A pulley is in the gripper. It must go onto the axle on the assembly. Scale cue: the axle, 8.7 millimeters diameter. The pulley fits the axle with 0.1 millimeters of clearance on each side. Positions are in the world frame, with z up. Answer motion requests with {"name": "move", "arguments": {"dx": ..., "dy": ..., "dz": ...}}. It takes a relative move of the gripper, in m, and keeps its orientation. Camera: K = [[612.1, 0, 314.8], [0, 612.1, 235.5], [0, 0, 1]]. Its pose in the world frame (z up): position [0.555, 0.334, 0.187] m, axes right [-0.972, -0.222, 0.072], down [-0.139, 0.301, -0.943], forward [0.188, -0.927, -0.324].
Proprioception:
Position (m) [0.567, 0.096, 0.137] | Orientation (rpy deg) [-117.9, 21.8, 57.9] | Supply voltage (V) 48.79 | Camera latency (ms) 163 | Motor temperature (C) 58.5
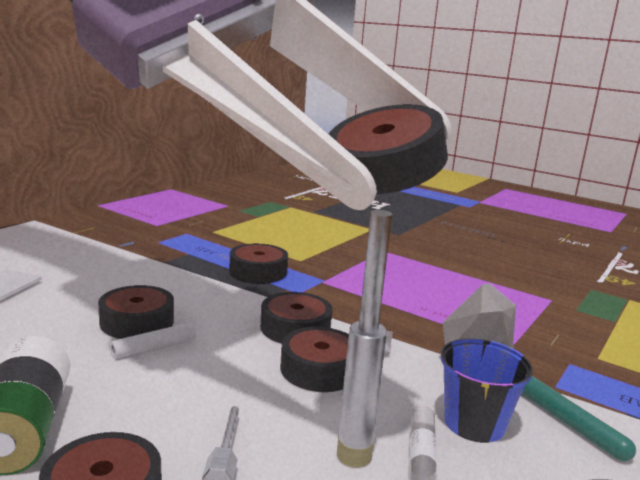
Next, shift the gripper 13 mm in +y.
{"name": "move", "arguments": {"dx": 0.000, "dy": 0.013, "dz": 0.000}}
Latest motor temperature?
58.5 C
